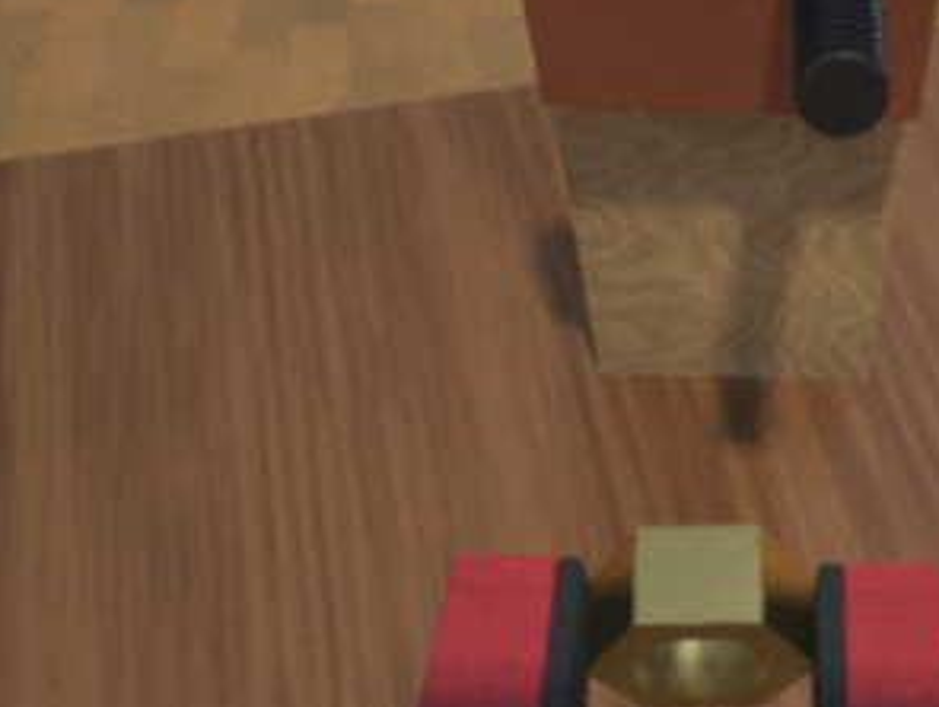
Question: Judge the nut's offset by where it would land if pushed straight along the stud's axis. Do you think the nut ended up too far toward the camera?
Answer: No
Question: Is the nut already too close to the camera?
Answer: No
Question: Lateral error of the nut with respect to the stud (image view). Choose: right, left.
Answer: Left
